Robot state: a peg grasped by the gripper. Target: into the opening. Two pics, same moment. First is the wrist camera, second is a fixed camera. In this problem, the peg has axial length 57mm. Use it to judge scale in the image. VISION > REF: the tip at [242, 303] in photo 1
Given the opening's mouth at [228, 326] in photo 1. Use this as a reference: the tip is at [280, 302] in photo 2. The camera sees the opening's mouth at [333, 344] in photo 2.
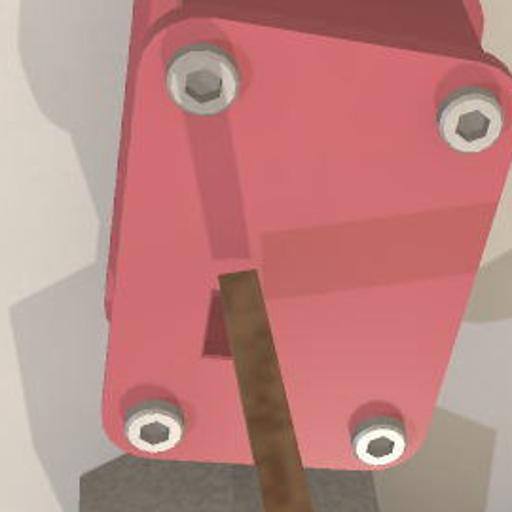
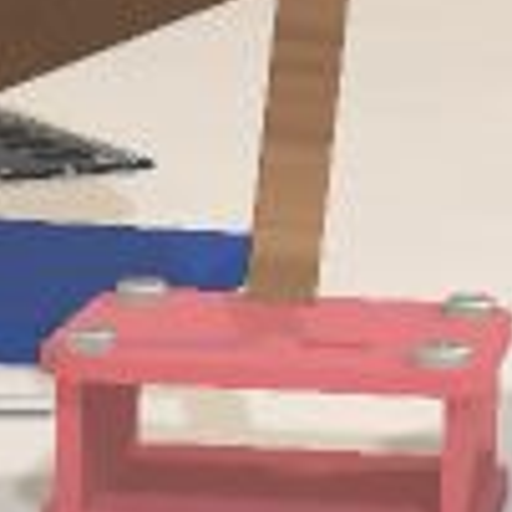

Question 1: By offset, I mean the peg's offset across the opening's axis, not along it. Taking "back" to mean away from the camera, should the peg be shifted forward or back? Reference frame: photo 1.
back

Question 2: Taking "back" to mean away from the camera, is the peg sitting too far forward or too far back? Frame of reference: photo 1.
too far forward

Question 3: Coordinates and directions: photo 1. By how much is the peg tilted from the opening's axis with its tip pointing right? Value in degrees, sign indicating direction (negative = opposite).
-4

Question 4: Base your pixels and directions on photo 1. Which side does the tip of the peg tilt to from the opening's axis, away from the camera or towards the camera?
towards

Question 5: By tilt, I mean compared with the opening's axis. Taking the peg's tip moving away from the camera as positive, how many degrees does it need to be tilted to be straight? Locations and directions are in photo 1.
5°

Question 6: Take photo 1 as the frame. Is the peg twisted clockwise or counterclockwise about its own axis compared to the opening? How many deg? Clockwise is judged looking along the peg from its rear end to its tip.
15° counterclockwise

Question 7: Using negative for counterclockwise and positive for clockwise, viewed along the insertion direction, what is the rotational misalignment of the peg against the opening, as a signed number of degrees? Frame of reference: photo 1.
-15°

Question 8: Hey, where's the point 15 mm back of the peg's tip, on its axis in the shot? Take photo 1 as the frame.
[266, 413]

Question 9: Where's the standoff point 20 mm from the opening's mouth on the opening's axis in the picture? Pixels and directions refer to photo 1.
[240, 459]

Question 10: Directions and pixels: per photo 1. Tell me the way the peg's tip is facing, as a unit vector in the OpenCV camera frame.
[-0.27, -0.72, 0.64]

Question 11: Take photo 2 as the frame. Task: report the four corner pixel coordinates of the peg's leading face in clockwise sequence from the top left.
[244, 296], [312, 302], [315, 307], [246, 301]

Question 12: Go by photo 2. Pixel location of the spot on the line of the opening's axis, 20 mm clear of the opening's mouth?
[336, 173]

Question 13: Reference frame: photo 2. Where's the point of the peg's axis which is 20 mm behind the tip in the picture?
[298, 130]

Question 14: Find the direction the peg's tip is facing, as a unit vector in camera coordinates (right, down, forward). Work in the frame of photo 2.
[-0.11, 0.99, 0.04]

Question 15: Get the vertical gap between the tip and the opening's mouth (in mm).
5

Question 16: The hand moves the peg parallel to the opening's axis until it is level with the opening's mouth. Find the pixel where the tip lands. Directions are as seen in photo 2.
[279, 341]

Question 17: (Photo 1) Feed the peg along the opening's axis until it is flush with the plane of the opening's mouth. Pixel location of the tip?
[239, 275]

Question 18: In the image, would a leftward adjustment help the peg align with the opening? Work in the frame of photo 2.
No

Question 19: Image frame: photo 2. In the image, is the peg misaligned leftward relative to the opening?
Yes
